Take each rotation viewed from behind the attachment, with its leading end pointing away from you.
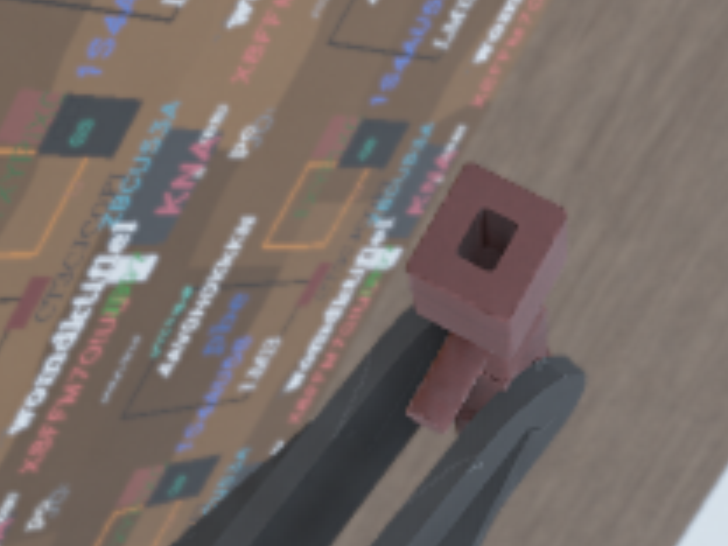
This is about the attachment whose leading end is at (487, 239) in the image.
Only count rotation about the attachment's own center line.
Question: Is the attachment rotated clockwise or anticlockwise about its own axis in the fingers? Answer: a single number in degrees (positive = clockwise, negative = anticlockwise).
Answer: +16.7

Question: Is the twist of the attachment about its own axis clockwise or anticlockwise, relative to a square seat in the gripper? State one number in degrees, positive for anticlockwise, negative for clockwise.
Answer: -16.7
